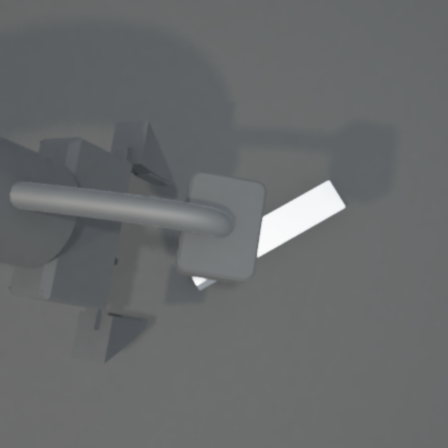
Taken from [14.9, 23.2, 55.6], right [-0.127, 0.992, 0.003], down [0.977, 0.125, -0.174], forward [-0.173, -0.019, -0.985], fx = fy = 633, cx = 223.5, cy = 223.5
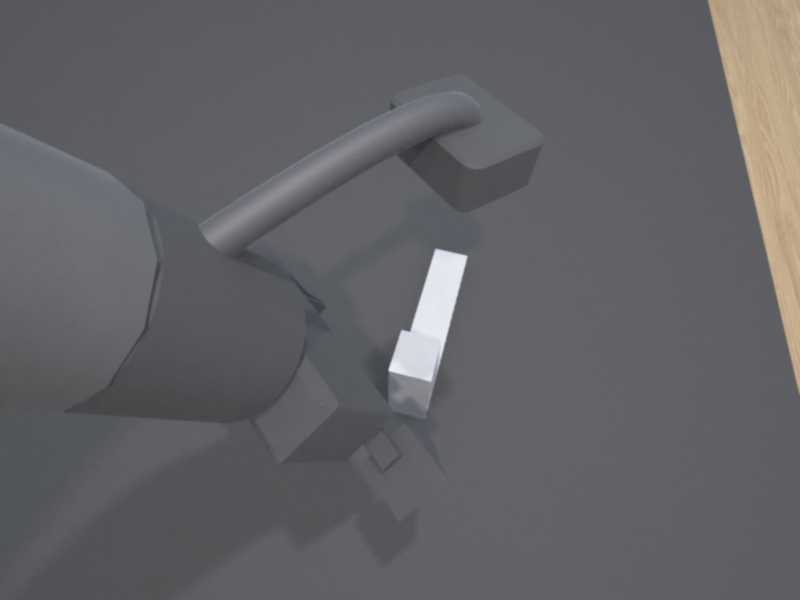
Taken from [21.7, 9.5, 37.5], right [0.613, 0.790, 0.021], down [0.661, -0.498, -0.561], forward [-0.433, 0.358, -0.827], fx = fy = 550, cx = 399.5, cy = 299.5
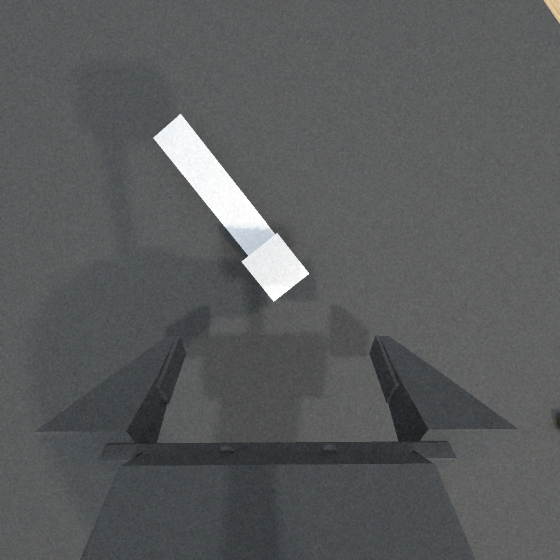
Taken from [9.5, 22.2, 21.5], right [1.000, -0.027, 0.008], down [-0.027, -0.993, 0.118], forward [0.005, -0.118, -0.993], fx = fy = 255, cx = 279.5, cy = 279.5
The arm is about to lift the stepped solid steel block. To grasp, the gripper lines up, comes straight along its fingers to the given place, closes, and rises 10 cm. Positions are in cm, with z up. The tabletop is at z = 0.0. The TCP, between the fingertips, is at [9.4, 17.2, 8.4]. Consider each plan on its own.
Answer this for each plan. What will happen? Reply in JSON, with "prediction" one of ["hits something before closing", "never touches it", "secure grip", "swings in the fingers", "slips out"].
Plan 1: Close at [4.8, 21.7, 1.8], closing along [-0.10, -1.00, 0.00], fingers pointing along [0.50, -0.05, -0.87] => {"prediction": "never touches it"}
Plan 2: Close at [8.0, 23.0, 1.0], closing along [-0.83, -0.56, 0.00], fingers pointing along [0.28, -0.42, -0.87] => {"prediction": "secure grip"}
